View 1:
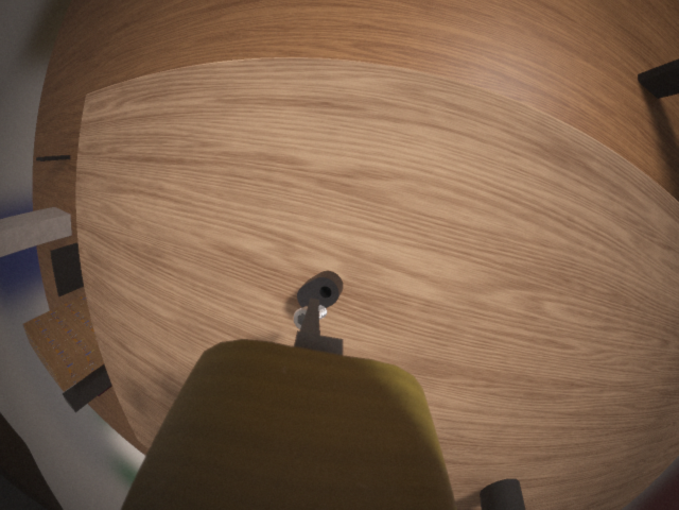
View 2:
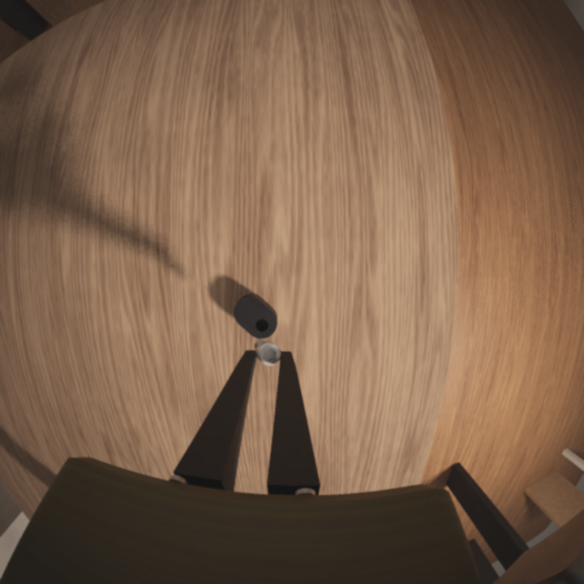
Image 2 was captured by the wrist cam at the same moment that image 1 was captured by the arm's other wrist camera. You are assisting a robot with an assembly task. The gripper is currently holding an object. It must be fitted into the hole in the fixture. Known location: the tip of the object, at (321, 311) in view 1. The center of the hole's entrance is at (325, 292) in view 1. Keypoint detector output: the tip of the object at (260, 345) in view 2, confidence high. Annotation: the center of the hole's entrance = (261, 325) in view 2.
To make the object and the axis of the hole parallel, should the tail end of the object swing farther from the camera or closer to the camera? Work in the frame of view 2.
Farther
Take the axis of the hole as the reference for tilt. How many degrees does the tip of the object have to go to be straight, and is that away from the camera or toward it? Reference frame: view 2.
12°, toward the camera
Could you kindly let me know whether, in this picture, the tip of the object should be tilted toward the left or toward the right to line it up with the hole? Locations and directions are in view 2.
The tip should be tilted toward the right.
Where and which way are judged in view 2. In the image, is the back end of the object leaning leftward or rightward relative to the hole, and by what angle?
Rightward, 12°
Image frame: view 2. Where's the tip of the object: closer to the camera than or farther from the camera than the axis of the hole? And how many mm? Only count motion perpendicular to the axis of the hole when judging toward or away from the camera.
Farther, 4.8 mm
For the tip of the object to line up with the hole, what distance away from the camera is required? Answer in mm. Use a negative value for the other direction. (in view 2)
-4.8
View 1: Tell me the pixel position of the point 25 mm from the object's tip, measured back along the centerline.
(304, 319)
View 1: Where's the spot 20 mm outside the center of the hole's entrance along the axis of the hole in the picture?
(317, 303)
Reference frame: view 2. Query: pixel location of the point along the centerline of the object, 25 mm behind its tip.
(269, 353)
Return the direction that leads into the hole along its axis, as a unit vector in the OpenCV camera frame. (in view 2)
[-0.04, -0.13, 0.99]
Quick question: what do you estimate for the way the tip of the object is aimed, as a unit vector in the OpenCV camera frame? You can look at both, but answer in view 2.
[-0.30, 0.02, 0.96]
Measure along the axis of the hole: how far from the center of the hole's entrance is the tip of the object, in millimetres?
29.9 mm
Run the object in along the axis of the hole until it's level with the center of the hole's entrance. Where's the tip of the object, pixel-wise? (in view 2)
(263, 332)
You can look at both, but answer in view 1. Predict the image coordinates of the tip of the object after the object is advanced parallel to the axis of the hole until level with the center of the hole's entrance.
(332, 293)
